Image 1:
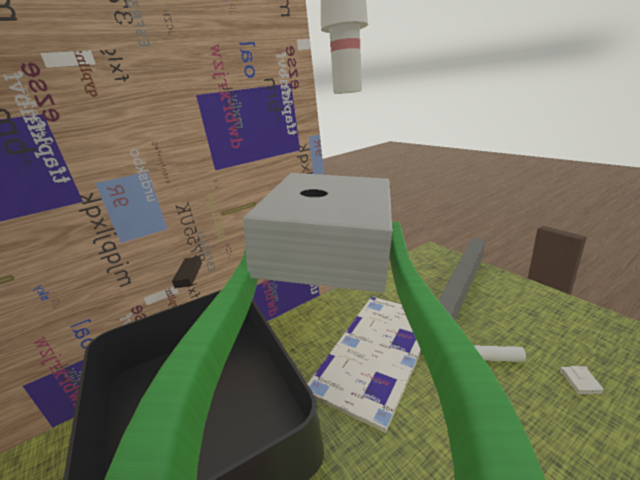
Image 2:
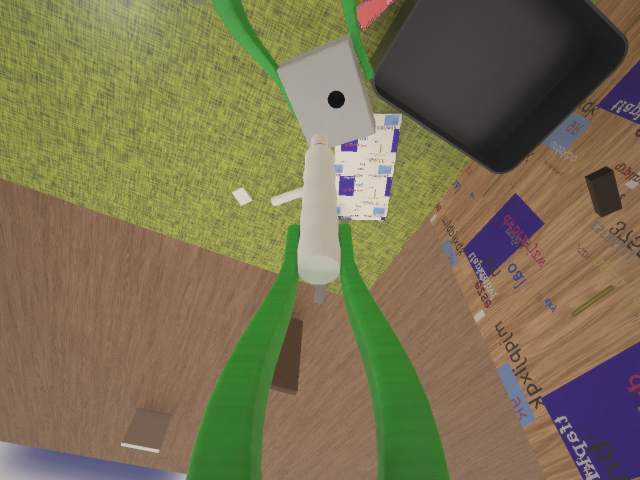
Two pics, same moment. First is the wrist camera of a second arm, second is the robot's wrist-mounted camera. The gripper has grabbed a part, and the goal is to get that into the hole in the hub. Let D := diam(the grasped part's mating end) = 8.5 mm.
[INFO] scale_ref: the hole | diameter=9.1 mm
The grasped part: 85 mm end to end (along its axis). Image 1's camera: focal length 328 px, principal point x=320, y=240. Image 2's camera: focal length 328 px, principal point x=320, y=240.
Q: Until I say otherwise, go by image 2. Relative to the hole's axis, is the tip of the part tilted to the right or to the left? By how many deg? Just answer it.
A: 7° left
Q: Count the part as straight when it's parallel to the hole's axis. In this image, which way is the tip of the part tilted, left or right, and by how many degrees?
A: Left, 7 degrees
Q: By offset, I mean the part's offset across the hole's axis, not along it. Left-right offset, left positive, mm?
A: 2.4 mm
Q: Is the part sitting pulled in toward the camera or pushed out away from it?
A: Pushed out away from the camera, 11.1 mm.
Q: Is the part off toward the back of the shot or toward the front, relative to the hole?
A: Toward the back
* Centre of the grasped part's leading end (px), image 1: x=347, y=92
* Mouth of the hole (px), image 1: x=314, y=193
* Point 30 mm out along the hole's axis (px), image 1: x=315, y=89
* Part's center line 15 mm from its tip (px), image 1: x=344, y=34
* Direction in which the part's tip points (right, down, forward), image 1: [0.09, 0.93, 0.37]
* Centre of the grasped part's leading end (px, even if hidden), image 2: x=319, y=141
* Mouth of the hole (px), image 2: x=336, y=99
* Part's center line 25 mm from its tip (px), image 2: x=319, y=167
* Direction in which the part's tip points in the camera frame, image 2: [0.00, -0.66, 0.75]
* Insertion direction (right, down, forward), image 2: [0.13, -0.65, 0.75]
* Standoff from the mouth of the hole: 29.3 mm
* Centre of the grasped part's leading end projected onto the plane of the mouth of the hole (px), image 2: x=326, y=118
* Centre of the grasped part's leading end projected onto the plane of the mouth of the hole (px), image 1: x=342, y=188
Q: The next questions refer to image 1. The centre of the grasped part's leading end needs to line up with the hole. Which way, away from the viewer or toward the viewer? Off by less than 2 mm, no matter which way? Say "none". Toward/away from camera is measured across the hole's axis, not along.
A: Toward
